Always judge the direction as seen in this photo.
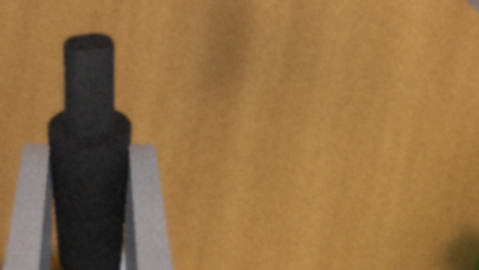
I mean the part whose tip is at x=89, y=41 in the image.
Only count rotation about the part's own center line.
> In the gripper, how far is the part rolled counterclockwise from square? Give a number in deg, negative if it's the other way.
18
